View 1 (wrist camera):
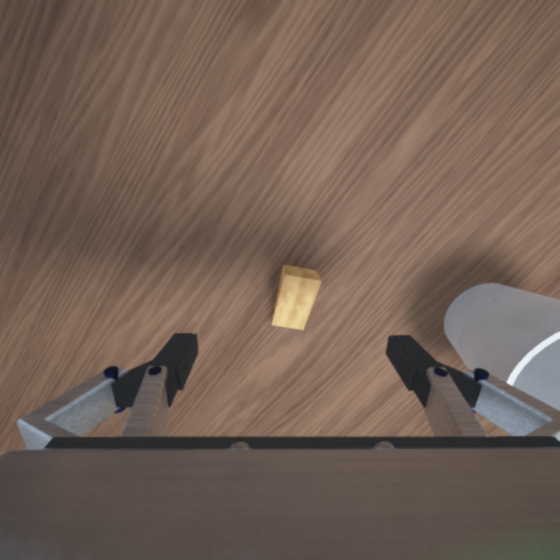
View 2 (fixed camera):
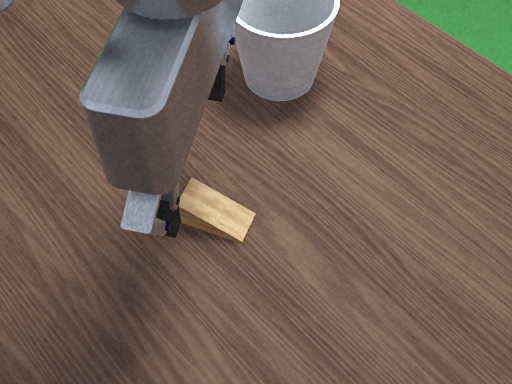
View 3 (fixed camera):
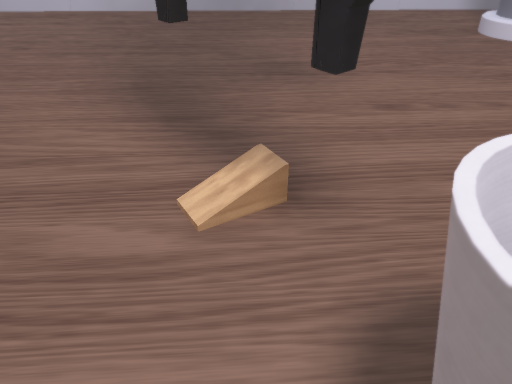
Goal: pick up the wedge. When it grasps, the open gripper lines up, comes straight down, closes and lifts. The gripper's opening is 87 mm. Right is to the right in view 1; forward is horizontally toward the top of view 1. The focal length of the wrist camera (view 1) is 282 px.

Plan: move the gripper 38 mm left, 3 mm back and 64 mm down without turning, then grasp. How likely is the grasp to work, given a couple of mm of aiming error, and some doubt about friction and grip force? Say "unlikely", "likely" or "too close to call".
unlikely

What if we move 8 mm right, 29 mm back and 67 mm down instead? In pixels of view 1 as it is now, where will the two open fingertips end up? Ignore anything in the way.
[237, 325] and [358, 326]

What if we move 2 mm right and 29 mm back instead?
[208, 393] and [382, 393]

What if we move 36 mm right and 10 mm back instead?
[277, 360] and [459, 361]

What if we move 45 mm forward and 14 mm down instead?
[195, 238] and [388, 241]

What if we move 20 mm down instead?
[207, 321] and [372, 323]

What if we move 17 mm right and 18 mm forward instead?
[233, 306] and [430, 308]

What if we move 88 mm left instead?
[2, 345] and [197, 346]

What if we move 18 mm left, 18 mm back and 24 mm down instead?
[180, 346] and [335, 347]
